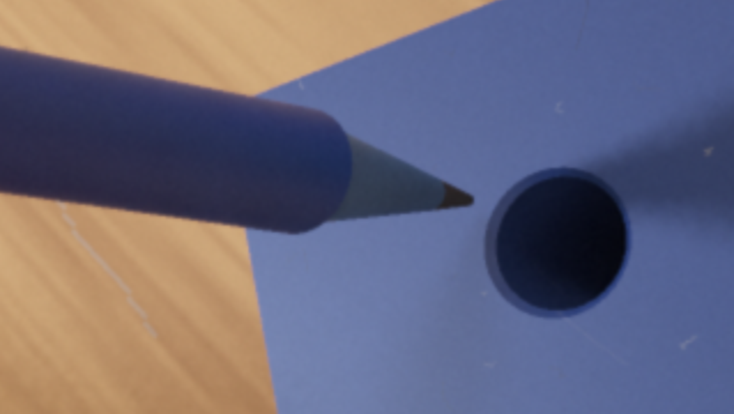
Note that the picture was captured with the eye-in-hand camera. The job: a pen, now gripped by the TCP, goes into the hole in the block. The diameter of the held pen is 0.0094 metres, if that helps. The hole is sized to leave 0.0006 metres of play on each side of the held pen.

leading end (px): (469, 200)
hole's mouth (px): (555, 243)
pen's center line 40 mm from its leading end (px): (126, 141)
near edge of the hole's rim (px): (621, 252)
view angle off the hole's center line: 28°
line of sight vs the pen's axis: 34°
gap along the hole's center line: 2.5 mm
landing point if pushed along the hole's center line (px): (485, 202)
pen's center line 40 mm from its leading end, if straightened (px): (151, 153)

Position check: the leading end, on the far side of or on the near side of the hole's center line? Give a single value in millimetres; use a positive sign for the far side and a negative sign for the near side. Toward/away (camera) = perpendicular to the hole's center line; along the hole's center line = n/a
6.4

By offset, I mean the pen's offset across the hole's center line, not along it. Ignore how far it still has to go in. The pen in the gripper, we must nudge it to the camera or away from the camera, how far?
To the camera, 6.4 mm.

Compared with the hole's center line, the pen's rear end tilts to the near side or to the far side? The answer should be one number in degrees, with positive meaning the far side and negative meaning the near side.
3

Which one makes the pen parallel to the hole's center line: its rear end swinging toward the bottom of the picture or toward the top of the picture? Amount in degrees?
down, 1°

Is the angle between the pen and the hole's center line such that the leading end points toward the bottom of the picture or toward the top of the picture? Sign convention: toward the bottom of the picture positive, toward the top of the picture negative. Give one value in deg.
1
